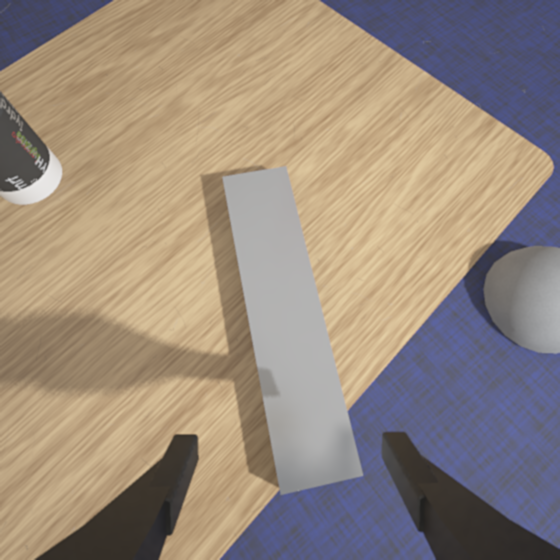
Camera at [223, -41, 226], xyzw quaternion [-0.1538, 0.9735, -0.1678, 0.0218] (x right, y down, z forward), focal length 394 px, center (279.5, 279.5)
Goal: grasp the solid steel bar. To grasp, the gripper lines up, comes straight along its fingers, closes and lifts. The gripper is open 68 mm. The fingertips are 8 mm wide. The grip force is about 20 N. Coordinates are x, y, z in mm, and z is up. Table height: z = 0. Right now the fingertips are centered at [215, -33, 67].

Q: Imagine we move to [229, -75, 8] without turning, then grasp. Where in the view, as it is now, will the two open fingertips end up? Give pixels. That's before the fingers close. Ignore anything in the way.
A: [222, 352] and [345, 351]

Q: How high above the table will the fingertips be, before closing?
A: 8 mm

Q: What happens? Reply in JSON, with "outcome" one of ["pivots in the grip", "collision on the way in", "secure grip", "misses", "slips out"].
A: {"outcome": "pivots in the grip"}

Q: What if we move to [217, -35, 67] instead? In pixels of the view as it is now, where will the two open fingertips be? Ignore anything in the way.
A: [194, 440] and [375, 438]

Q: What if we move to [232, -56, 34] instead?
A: [196, 381] and [339, 379]
